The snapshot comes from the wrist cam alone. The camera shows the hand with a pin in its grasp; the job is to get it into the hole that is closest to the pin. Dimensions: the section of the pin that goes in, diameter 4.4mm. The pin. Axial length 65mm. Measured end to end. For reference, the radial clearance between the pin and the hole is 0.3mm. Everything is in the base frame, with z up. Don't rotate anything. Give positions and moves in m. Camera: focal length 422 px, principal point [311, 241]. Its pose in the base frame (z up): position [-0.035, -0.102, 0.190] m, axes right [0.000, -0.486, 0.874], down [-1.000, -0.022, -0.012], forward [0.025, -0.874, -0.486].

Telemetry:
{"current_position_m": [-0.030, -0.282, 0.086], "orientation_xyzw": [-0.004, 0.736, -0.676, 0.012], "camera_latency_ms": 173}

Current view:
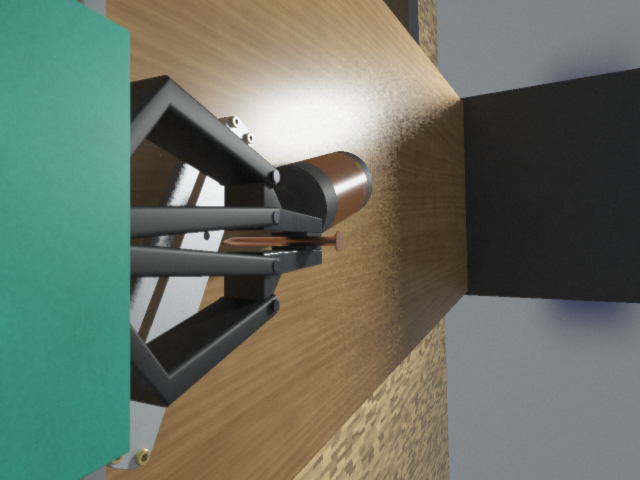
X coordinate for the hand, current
-0.030 m
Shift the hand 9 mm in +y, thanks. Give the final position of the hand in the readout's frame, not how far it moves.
[-0.030, -0.273, 0.086]
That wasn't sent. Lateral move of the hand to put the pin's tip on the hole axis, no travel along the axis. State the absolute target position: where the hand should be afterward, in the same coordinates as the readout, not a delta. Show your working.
Now at [-0.030, -0.282, 0.086]
Move by [0.003, 0.000, 0.000]
x: -0.030 + 0.003 = -0.027
y: -0.282 + 0.000 = -0.282
z: 0.086 + 0.000 = 0.086
Final answer: [-0.027, -0.282, 0.086]
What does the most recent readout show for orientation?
[-0.004, 0.736, -0.676, 0.012]
